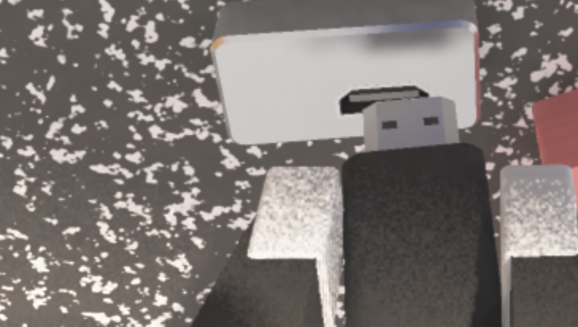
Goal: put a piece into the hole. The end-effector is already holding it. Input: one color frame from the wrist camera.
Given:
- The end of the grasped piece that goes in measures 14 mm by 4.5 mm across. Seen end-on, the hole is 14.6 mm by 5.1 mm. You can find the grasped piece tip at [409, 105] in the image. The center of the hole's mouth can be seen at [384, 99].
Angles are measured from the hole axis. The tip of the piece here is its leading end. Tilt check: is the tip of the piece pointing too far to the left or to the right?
left
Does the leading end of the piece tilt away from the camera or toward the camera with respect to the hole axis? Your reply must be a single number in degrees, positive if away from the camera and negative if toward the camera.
-18
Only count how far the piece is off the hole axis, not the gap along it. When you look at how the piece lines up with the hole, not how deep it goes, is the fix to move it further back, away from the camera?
Yes
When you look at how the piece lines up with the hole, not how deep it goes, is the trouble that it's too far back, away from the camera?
No
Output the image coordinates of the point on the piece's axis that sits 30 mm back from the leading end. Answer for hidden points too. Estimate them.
[423, 301]
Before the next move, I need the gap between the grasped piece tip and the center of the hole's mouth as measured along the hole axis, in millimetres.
9 mm
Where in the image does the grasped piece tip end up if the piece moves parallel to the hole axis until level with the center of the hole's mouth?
[407, 70]
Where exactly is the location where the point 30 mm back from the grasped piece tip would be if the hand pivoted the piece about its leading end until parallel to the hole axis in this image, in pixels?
[414, 263]
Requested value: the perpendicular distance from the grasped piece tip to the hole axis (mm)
7 mm
